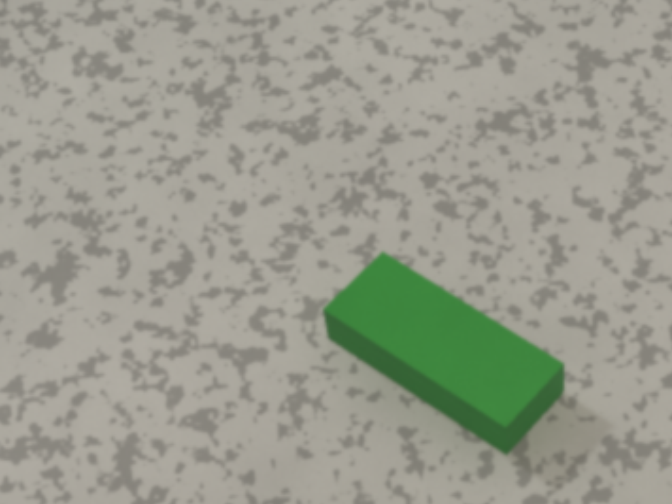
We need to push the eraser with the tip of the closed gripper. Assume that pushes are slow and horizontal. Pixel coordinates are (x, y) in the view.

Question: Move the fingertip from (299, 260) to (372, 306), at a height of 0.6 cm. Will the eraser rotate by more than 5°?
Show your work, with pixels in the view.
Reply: In the view, it goes mostly right.
The center of mass is at (443, 350).
The push's line passes through the center of mass.
Pushing right, through the center of mass, slides it with almost no turn.
Answer: No
